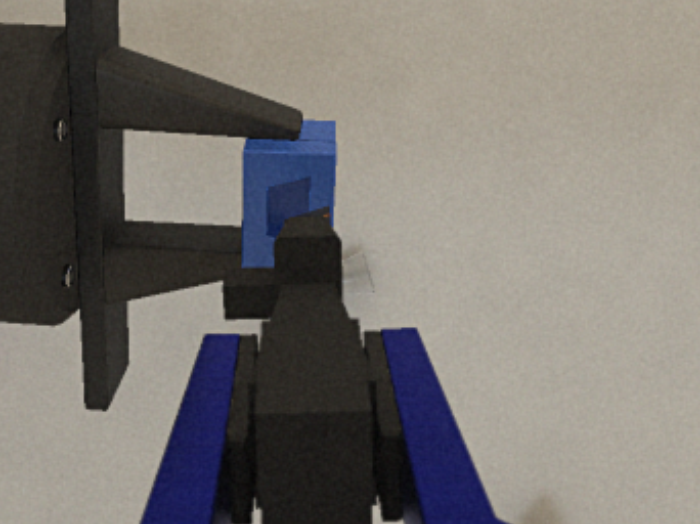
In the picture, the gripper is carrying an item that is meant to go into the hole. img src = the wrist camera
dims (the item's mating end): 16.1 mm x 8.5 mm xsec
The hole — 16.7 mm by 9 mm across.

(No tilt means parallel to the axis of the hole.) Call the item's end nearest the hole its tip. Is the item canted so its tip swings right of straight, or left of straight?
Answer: Left
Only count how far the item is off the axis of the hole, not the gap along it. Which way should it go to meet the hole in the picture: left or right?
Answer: Left
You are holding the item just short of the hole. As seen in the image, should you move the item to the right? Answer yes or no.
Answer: No
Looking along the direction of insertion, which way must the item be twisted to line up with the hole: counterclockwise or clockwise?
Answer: clockwise
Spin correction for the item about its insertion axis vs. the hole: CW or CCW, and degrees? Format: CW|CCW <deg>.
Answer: CW 4
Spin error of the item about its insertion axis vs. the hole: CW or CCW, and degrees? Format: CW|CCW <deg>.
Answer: CCW 4
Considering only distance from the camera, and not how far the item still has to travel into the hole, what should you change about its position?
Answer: Move it farther from the camera
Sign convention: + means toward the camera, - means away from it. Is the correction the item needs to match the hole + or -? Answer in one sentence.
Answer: The correction is -.
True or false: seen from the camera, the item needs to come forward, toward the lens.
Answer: False
